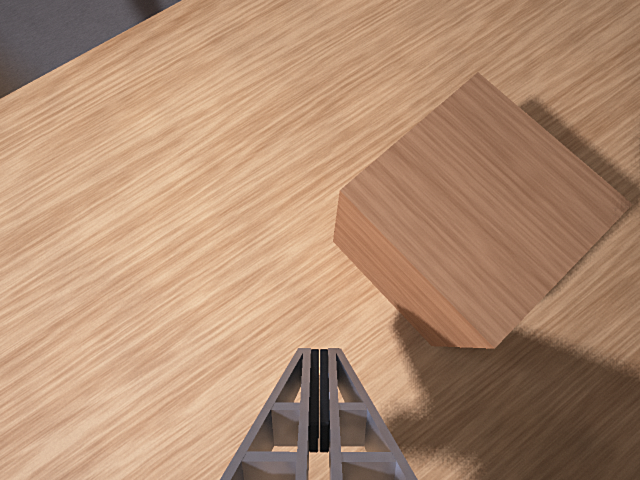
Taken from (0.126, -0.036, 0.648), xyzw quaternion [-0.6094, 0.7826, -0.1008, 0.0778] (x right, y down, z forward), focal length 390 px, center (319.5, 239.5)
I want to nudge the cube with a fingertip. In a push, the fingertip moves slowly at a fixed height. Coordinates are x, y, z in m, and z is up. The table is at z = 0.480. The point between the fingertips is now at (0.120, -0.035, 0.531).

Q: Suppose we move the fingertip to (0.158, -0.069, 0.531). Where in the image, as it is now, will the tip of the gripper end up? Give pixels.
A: (393, 213)

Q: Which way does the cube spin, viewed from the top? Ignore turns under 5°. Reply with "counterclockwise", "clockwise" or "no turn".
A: clockwise

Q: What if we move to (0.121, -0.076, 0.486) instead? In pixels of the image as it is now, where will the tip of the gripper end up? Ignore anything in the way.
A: (418, 329)

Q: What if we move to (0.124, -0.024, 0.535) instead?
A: (277, 360)

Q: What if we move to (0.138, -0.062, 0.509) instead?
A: (379, 289)

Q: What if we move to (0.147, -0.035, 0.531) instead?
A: (297, 271)
